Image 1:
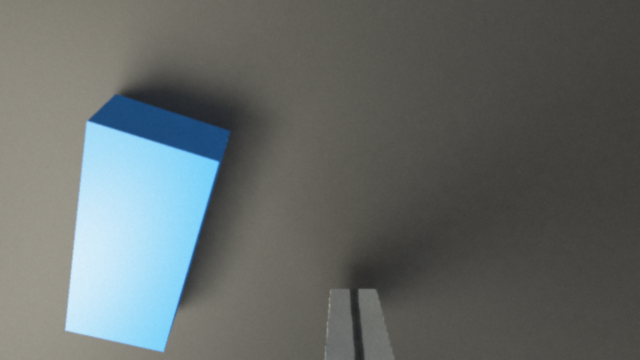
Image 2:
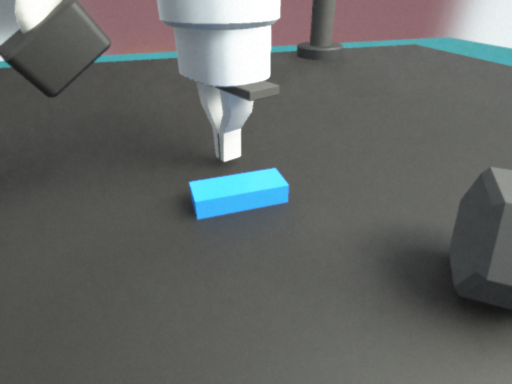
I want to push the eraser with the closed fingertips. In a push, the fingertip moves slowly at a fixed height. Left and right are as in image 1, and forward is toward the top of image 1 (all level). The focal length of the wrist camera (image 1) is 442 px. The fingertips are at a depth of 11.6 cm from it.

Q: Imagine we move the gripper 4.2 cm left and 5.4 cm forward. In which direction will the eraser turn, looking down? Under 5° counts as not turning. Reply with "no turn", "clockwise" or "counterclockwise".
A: counterclockwise

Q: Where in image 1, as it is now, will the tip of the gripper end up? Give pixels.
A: (146, 121)

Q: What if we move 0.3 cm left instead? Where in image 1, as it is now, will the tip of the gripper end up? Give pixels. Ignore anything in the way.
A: (338, 310)
